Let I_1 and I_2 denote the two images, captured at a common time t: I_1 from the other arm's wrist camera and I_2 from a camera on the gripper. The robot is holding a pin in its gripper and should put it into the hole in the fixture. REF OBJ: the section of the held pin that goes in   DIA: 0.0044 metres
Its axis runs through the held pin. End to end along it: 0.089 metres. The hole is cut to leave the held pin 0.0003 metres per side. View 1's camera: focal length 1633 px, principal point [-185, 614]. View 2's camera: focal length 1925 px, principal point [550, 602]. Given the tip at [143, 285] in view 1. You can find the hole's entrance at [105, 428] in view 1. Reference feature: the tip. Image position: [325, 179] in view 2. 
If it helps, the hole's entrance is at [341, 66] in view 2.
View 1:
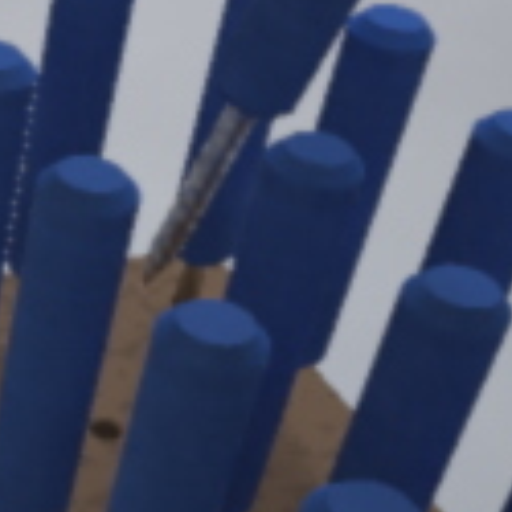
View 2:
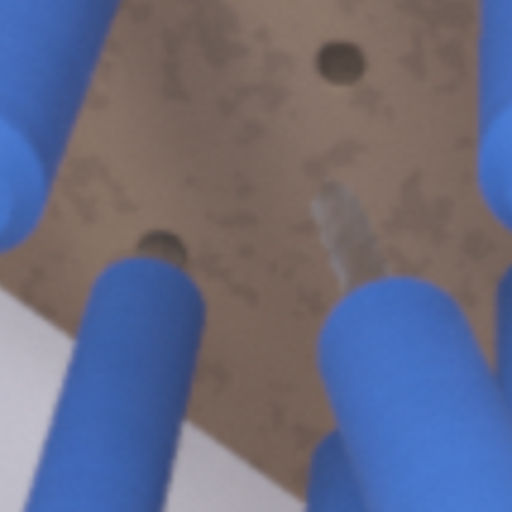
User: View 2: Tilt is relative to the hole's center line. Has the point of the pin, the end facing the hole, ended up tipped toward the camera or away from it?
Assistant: Away from it

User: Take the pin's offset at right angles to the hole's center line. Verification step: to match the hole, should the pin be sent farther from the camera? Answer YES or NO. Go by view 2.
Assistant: YES

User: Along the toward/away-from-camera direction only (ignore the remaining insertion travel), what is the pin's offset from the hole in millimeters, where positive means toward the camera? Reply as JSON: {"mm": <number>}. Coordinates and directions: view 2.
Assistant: {"mm": 1}
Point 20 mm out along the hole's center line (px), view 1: [130, 325]
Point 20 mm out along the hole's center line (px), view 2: [328, 157]
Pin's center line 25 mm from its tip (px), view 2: [374, 299]
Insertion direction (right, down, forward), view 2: [-0.02, -0.65, 0.76]
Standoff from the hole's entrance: 27 mm
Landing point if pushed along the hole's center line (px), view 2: [342, 56]
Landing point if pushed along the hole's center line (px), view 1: [109, 425]
